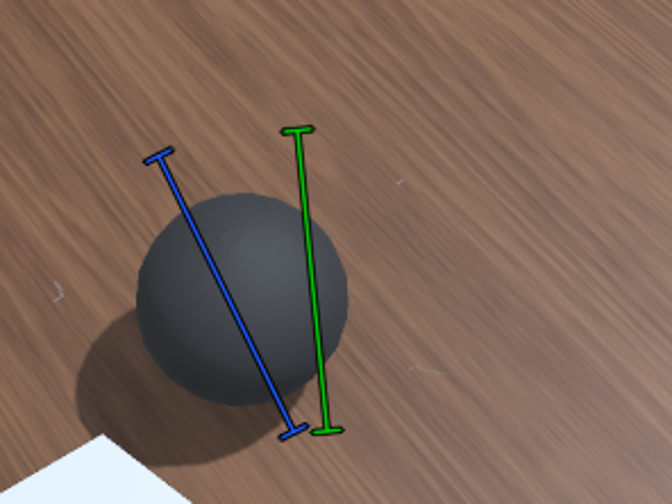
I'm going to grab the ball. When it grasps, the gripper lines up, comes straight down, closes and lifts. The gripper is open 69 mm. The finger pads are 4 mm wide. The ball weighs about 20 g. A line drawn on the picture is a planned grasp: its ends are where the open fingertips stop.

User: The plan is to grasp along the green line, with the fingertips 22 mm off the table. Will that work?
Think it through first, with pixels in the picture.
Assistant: Open fingertips: (297, 130) and (327, 431)
Way in: clear.
The fingers overlap it by 14 mm from their tips.
They meet a corner or a slope.
That's too steep for friction to hold.
Answer: No
